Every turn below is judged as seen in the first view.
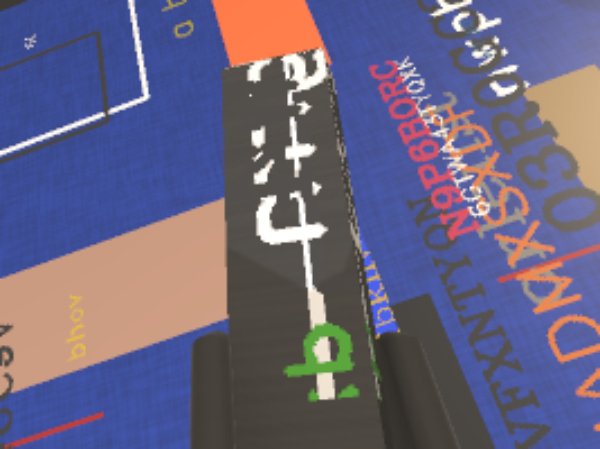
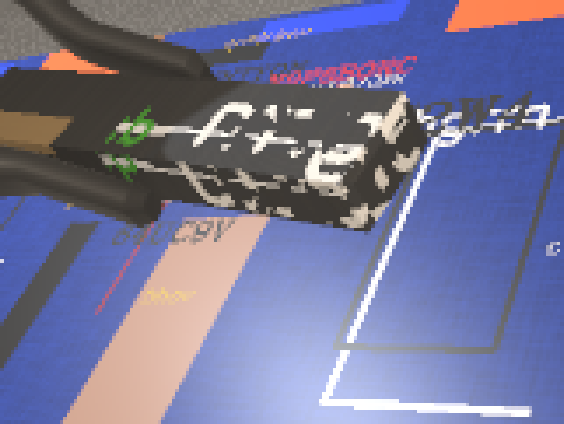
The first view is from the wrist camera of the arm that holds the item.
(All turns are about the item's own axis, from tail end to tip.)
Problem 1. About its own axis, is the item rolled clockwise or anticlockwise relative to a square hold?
Anticlockwise

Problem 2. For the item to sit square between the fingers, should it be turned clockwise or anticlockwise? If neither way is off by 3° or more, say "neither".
Clockwise
